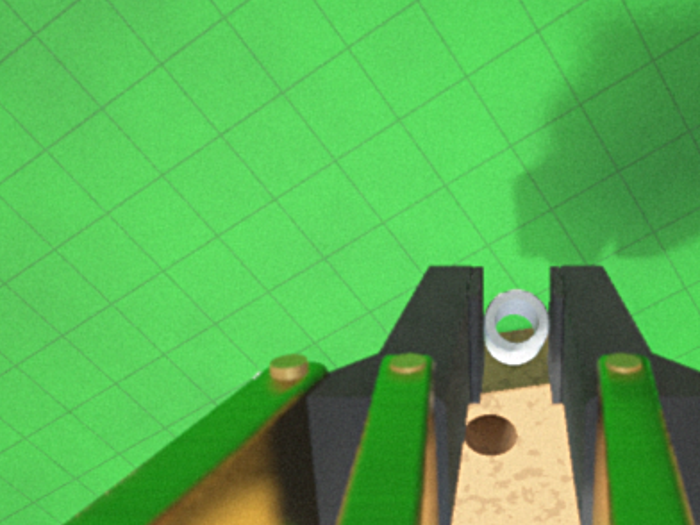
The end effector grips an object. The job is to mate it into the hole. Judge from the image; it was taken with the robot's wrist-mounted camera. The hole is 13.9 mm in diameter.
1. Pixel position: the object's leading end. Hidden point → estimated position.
[514, 333]

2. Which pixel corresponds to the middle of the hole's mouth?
[490, 435]

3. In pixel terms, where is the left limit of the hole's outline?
[463, 434]

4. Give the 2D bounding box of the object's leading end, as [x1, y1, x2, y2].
[484, 304, 543, 363]

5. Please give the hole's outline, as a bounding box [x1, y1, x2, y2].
[463, 414, 517, 456]

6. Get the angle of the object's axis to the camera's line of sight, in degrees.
9°

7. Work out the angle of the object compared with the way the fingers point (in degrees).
32°

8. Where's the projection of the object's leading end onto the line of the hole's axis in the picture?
[489, 447]

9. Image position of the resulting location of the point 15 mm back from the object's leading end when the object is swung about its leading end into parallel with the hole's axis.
[513, 372]

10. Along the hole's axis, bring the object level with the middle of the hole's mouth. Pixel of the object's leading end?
[514, 323]

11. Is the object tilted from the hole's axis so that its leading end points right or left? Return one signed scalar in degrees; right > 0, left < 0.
-1

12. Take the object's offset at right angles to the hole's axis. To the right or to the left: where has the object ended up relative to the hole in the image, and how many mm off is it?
To the right, 4 mm

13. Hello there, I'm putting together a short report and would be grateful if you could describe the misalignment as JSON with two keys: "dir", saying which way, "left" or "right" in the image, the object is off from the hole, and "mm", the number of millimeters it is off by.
{"dir": "right", "mm": 4}

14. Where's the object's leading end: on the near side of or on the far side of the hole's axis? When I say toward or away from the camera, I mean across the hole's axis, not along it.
Near side

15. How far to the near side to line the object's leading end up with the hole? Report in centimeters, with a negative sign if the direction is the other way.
-3.4

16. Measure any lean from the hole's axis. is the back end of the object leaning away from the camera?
no

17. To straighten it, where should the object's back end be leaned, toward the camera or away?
It should be leaned away from the camera.
